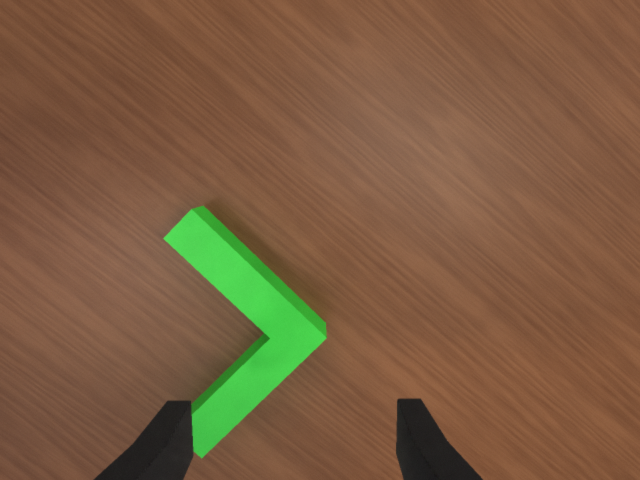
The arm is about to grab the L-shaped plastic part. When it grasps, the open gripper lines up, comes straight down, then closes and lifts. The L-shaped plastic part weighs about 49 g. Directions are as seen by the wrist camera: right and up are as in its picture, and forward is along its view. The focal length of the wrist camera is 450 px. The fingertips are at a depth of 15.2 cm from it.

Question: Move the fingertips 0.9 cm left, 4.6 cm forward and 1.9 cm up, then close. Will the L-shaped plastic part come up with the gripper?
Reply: No.

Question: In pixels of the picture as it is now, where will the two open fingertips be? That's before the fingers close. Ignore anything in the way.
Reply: (201, 342) and (358, 341)

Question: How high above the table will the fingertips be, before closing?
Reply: 2.5 cm

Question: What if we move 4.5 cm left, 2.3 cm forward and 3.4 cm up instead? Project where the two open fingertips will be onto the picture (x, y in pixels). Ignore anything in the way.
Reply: (92, 317) and (270, 316)
